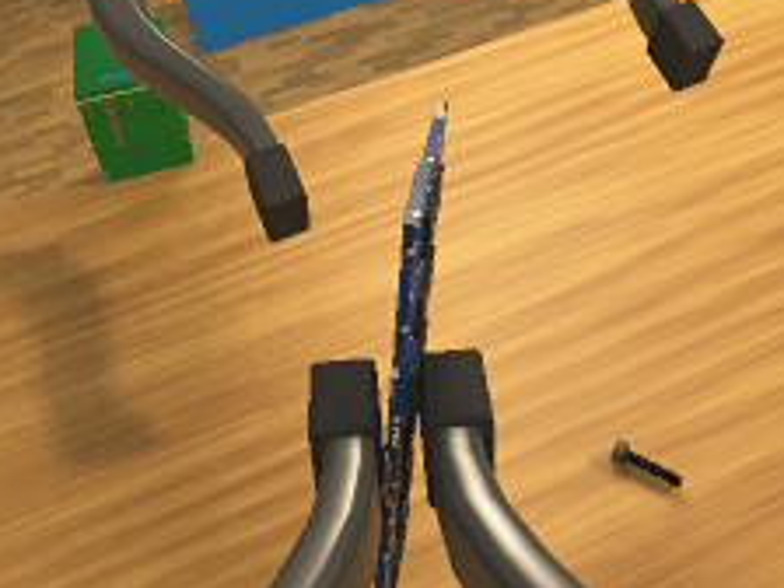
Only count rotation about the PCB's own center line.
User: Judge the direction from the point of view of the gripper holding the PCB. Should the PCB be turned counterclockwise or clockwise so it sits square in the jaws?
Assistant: counterclockwise
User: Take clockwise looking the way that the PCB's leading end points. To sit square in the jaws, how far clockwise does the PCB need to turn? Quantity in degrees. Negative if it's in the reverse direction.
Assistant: -7
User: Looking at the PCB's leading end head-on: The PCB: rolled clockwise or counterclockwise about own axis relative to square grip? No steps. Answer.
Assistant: counterclockwise
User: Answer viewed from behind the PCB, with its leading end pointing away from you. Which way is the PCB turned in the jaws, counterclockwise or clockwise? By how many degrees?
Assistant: 7° clockwise
